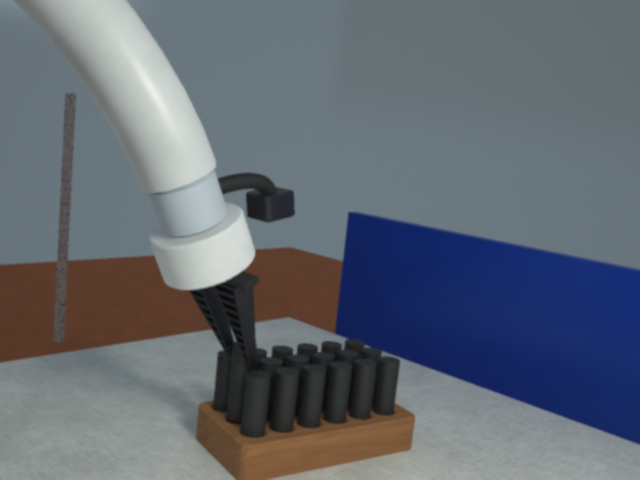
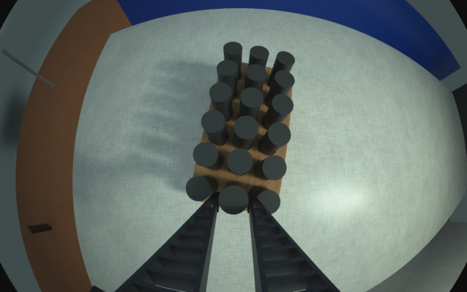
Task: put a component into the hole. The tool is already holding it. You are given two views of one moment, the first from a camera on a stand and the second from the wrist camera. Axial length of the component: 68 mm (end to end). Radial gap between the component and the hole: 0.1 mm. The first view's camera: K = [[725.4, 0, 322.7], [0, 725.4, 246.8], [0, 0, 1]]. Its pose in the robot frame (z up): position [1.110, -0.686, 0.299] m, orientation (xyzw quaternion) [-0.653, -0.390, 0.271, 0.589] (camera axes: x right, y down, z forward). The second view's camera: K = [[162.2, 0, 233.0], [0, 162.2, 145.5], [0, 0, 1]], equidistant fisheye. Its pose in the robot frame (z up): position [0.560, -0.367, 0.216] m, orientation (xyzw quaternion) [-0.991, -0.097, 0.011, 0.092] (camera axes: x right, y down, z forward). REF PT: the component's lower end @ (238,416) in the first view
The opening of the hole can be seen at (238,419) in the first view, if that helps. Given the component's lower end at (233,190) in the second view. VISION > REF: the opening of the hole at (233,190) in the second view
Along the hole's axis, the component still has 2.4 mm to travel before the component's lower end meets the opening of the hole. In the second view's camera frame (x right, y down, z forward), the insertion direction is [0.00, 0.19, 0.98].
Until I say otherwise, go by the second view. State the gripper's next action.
It's lined up and straight, so push it straight in.
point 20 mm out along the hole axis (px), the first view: (240,398)
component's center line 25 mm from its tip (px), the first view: (240,390)
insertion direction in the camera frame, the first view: [-0.11, 0.98, 0.16]
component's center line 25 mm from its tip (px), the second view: (233,193)
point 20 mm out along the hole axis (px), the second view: (233,192)
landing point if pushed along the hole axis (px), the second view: (233,190)
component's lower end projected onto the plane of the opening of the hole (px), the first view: (238,419)
